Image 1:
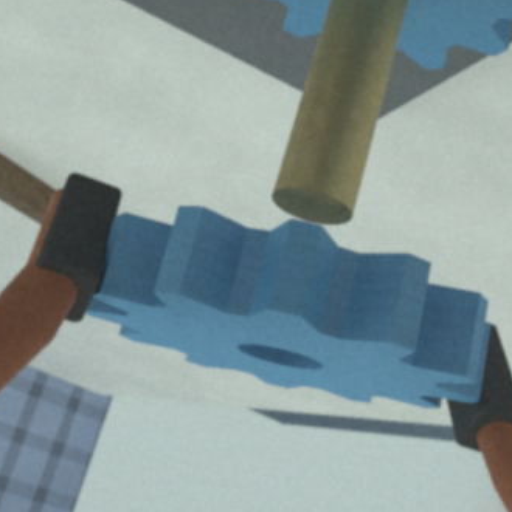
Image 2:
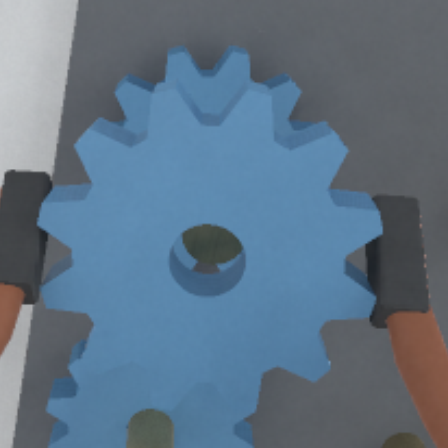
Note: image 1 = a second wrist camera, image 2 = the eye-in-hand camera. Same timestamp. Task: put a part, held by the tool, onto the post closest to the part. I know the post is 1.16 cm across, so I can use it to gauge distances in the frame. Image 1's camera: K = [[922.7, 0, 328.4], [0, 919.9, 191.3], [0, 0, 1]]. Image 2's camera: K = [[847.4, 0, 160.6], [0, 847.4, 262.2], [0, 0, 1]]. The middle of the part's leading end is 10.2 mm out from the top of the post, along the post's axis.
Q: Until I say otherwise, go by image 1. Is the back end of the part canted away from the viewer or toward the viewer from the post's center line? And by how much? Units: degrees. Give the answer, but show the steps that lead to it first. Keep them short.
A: If it were straight, the part would be seen about 73° from end-on
It's seen about 75° from end-on
Its back end leans 75 - 73 = 2° away from the viewer, so its leading end points toward the viewer
=> Away, 2 deg
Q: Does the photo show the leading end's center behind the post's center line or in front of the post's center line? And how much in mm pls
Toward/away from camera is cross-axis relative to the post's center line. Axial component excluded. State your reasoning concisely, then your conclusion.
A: Image 1: leading end at (298, 282), post at (312, 206)
Image 2: leading end at (208, 240), post at (214, 234)
Let g be the gap along the axis, d the offset away from image 1's camera, and s the offset to the right in image 1
s ≈ 0.9 mm
In image 1 it looks 10.6 mm out along the axis: 0.93 g + 0.38 d = 10.6
In image 2 it looks 0.8 mm out along the axis: 0.34 g - 0.94 d + 0.08 s = 0.8
Solving: g = 10.2 mm, d = 2.9 mm
=> Behind, 2.9 mm
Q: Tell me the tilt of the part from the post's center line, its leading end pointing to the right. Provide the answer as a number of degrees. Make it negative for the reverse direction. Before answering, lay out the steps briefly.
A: Leading end at (298, 282)
10 mm back along its center line: (281, 353)
If it were straight, that would be at (278, 351)
The difference has a component of 2.7 px to the right
At about 7.49 px/mm, that's 2.7 / 7.49 = 0.4 mm
Its back end leans asin(0.4 / 10) = 2° that way, so its leading end points to the left
=> -2
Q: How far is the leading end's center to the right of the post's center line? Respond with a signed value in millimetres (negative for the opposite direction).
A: +0.9
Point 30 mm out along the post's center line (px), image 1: (253, 418)
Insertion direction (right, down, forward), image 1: [0.24, -0.89, 0.40]
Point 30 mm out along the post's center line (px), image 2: (222, 304)
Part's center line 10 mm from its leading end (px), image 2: (207, 260)
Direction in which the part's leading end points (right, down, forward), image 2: [0.06, -0.33, 0.94]
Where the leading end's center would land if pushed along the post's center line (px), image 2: (206, 220)
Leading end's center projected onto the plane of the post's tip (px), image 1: (316, 216)
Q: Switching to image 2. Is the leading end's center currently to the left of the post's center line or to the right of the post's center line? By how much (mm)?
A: Left, 1.2 mm
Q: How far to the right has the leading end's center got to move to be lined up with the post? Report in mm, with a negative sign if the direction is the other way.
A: +1.2
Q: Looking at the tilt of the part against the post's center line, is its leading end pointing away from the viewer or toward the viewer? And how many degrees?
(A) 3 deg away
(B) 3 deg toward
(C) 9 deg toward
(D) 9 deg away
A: A
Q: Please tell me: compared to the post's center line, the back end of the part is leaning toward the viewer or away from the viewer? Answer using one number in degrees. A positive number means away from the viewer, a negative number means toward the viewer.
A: -3
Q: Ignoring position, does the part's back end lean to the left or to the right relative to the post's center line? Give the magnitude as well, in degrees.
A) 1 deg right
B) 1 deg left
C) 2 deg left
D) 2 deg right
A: C
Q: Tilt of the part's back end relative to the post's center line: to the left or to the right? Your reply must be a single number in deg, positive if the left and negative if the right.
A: +2
